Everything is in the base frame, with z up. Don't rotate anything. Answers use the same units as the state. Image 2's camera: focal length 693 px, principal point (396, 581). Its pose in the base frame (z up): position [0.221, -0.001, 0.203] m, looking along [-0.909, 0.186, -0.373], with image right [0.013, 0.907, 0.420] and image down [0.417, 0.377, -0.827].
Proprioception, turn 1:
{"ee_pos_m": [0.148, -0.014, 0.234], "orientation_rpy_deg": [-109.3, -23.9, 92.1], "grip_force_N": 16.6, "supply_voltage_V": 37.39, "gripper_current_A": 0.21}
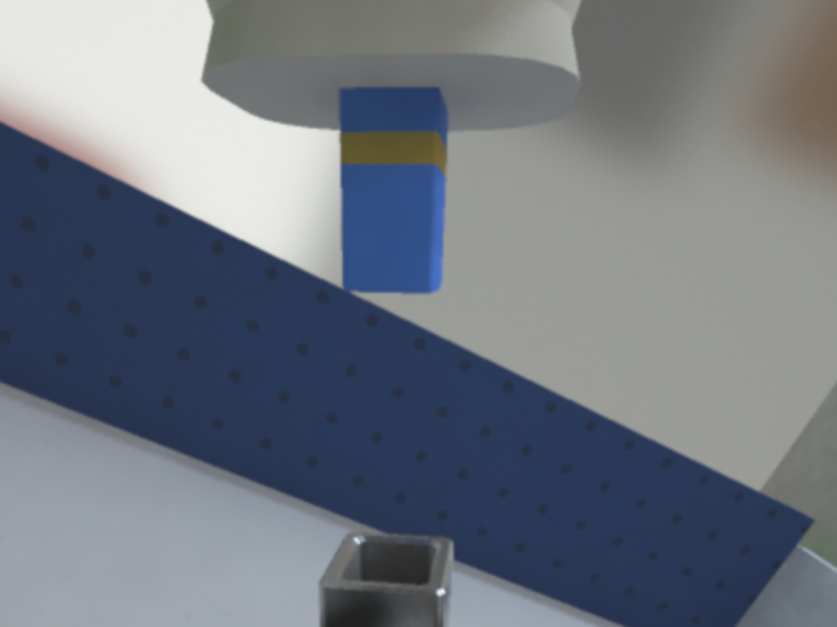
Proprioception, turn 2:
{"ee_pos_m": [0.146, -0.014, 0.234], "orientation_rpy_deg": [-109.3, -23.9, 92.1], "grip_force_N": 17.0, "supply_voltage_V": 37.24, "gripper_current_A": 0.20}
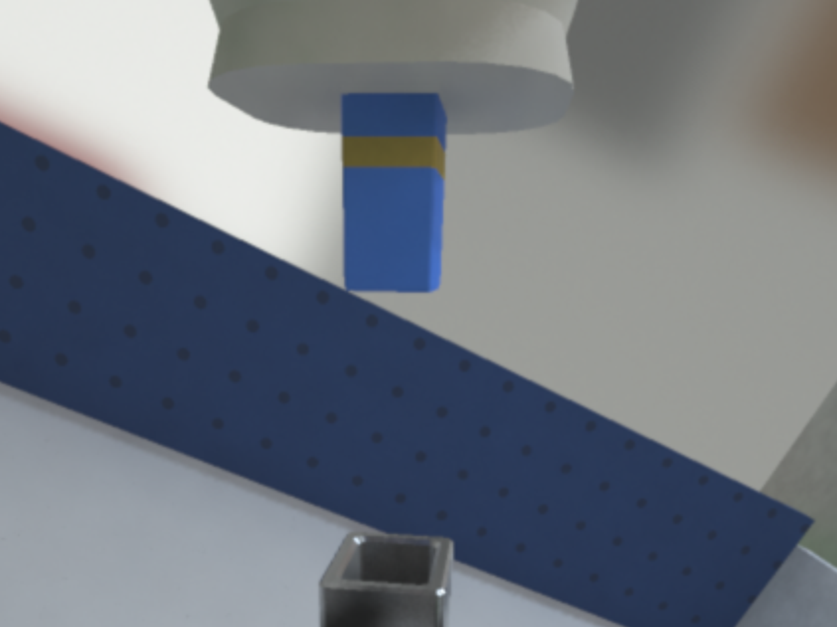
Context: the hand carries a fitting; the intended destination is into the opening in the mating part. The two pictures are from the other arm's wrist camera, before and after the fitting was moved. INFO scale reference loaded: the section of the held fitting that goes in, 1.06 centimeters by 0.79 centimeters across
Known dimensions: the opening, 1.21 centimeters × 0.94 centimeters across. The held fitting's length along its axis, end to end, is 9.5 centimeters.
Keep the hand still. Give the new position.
[0.146, -0.014, 0.234]

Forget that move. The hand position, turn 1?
[0.148, -0.014, 0.234]
